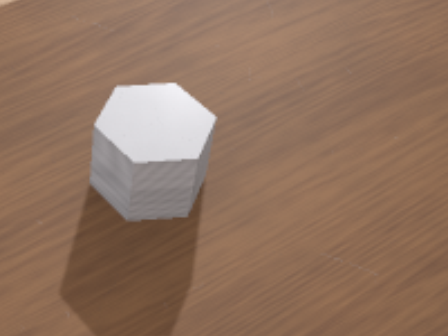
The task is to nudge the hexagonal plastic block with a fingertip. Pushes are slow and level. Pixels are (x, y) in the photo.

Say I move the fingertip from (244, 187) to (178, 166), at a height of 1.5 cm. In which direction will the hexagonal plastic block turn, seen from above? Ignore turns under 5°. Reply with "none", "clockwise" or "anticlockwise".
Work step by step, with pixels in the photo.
In the photo, it goes mostly left.
The center of mass is at (151, 151). Projected to the push's height, it's at (150, 157).
The push's line passes through the center of mass.
Pushing left, through the center of mass, slides it with almost no turn.
Answer: none
